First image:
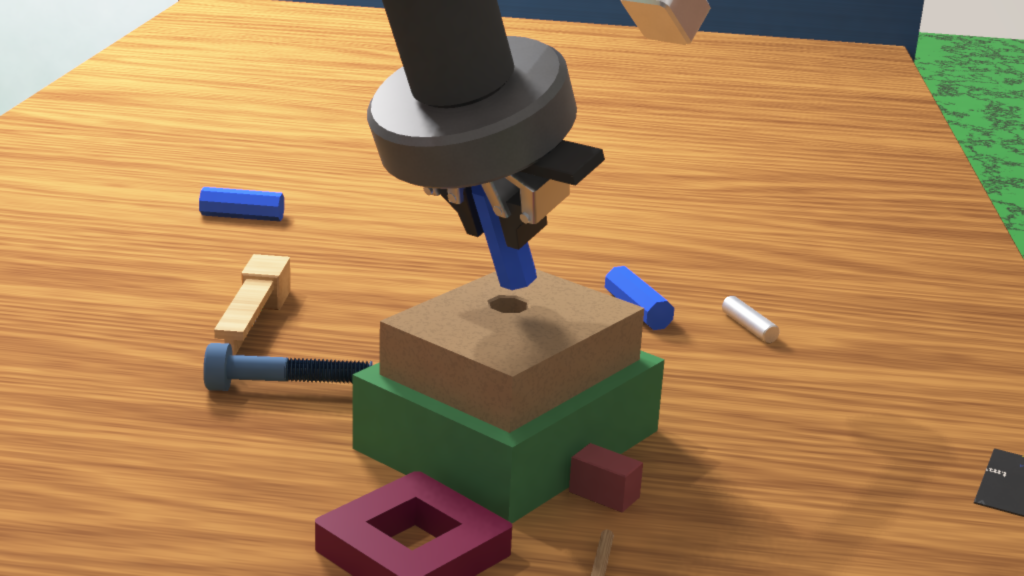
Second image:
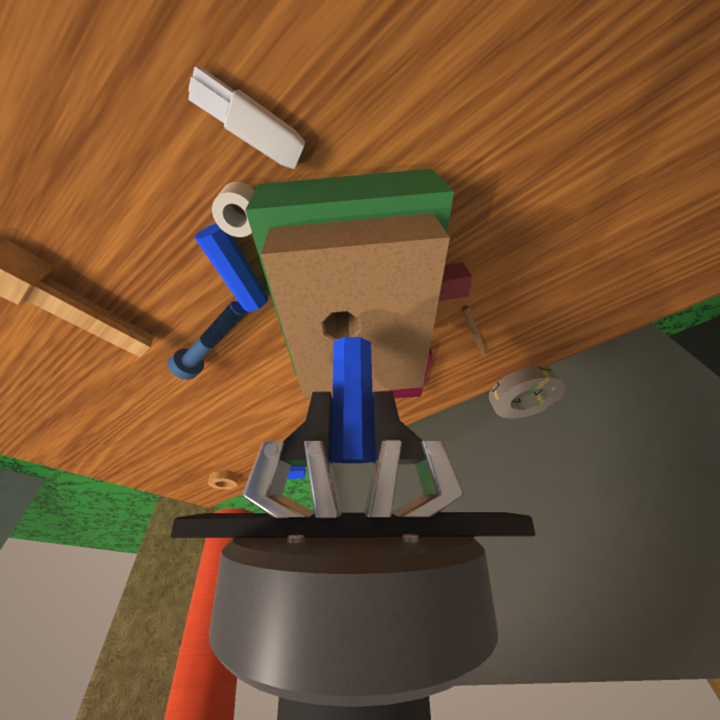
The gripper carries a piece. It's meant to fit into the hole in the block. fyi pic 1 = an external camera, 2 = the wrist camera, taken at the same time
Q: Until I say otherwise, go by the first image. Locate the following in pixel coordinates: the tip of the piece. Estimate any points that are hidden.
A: [518, 277]

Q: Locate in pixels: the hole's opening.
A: [509, 303]

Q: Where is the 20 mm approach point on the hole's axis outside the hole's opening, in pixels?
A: [511, 263]

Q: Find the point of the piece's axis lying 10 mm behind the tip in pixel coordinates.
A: [512, 259]

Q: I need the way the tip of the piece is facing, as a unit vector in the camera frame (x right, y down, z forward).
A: [0.23, 0.78, 0.58]

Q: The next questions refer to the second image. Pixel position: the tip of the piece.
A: [352, 345]

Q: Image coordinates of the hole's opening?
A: [341, 327]

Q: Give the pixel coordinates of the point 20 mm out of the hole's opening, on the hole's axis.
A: [343, 355]

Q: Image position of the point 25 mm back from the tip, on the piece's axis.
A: [352, 398]

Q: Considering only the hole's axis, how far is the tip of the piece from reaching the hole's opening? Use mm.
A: 14.1 mm

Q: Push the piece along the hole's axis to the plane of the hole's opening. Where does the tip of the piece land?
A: [350, 326]

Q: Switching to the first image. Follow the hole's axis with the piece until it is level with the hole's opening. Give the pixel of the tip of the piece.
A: [516, 306]

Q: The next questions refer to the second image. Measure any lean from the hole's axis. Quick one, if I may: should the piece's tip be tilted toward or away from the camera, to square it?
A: Away

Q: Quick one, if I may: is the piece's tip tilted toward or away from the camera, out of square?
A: Toward

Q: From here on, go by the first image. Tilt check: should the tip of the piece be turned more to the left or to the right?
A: left

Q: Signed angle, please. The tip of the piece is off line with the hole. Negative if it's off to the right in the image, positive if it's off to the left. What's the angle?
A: -16°
